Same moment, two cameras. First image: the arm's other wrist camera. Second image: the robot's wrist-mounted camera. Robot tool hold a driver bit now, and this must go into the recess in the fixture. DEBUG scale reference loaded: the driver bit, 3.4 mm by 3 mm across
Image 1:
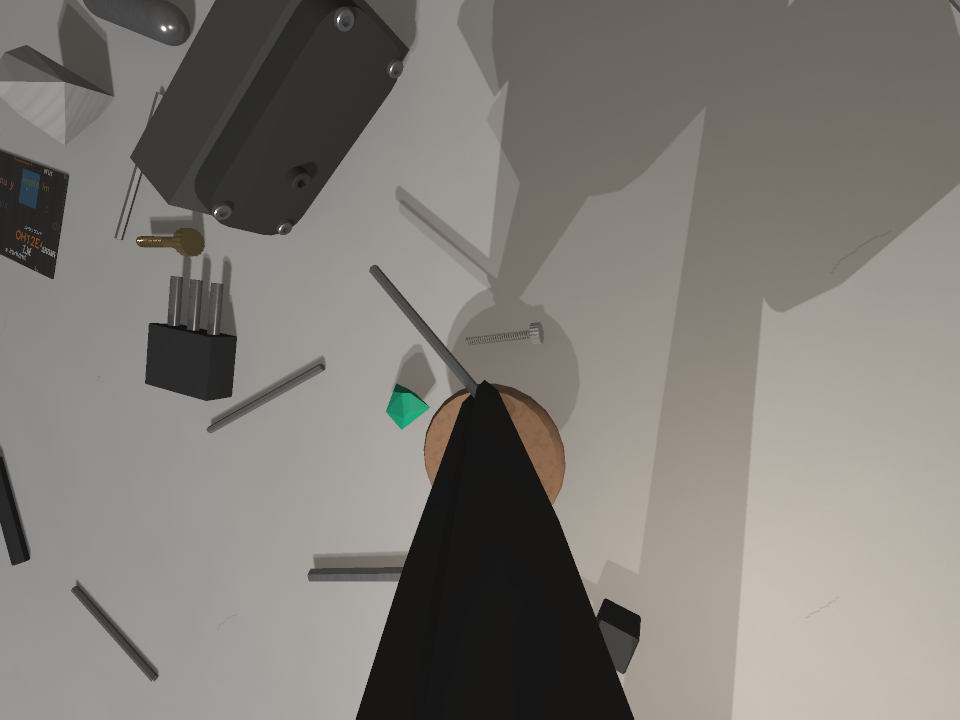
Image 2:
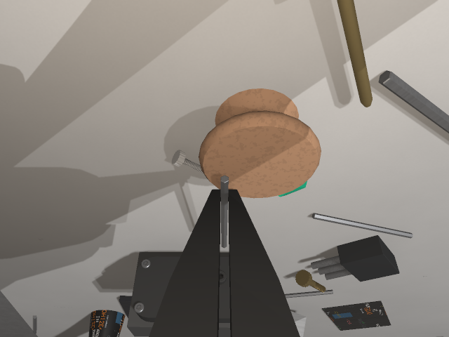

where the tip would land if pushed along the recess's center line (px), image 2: (224, 274)
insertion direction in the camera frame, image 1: [-0.67, -0.72, 0.20]
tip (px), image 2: (224, 245)
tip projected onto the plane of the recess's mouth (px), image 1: (301, 190)
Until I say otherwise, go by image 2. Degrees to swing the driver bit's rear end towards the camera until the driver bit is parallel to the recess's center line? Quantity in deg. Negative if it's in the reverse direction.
-5.9
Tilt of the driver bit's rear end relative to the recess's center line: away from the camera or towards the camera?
towards
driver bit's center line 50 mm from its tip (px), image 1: (465, 378)
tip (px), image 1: (372, 268)
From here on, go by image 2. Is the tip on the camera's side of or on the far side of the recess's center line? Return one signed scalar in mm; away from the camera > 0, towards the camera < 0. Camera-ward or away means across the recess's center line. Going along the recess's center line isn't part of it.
1
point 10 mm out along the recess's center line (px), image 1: (320, 202)
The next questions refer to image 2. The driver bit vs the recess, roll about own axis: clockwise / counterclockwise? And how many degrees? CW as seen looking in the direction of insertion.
Unclear from this view: somewhere between 14.0° clockwise and 18.0° counterclockwise. A closer look or another angle would help.
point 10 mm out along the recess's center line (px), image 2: (220, 269)
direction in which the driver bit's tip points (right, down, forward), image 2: [0.00, 0.54, 0.84]
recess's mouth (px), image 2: (220, 276)
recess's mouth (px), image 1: (302, 183)
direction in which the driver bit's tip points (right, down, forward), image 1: [-0.62, -0.72, 0.30]
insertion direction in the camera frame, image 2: [0.00, 0.62, 0.78]
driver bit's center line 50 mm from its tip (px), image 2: (224, 203)
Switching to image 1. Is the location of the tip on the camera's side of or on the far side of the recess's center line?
far side
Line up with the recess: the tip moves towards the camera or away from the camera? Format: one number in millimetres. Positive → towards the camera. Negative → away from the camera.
2
